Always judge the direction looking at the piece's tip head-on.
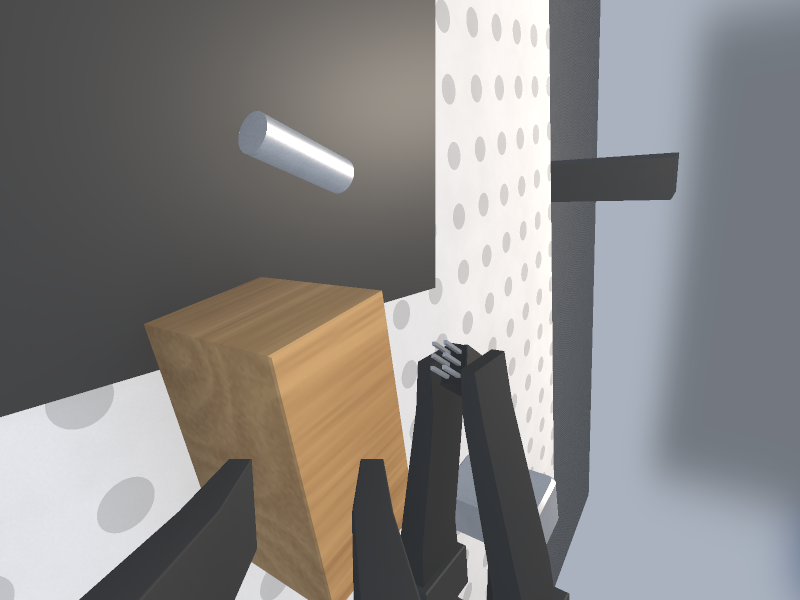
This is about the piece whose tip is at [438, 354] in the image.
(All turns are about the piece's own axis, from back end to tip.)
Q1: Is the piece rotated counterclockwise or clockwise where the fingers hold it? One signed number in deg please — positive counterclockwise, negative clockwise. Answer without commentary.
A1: 14
